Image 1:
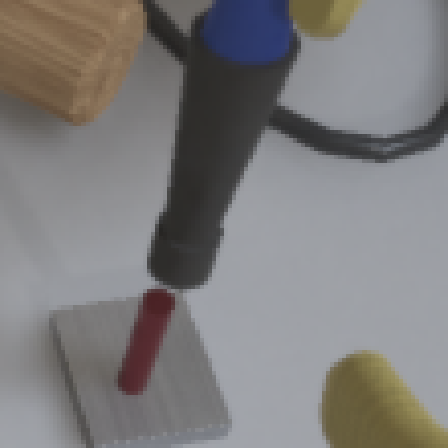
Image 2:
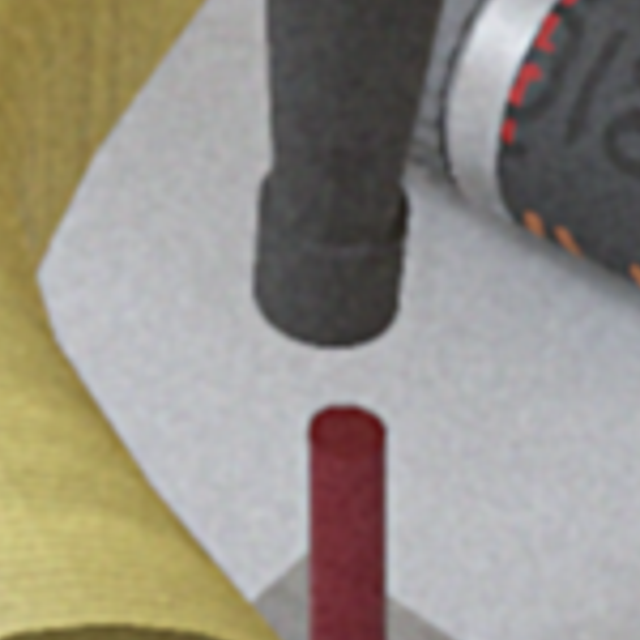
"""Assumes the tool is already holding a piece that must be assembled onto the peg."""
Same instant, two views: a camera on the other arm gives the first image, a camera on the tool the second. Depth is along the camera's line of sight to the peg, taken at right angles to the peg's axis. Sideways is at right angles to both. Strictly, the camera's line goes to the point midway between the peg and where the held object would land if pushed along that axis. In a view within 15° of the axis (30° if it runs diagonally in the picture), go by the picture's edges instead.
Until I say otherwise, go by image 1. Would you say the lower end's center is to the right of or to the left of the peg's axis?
right
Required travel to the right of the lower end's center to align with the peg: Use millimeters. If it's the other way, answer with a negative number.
-1.2
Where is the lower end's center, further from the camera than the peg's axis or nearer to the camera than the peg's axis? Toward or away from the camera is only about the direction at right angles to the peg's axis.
nearer
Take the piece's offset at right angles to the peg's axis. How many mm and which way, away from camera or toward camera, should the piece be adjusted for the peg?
1.1 mm away from the camera.
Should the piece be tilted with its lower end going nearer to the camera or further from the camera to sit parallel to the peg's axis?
further
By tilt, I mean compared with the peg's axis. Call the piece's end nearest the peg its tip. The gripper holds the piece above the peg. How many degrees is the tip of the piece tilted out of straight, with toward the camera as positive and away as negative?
+7°
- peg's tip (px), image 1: x=159, y=301
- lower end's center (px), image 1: x=178, y=268
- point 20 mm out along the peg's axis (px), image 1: x=183, y=228
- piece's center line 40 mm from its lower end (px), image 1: x=237, y=65
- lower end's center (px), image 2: x=325, y=296
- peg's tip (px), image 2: x=347, y=431
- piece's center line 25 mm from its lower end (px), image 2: x=350, y=22
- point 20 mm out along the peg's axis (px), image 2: x=346, y=205
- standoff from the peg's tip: 11.6 mm
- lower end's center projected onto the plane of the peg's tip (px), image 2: x=326, y=423
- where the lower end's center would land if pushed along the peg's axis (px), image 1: x=164, y=308
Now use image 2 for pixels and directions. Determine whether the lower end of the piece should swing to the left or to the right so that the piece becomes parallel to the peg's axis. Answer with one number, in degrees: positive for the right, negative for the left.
4
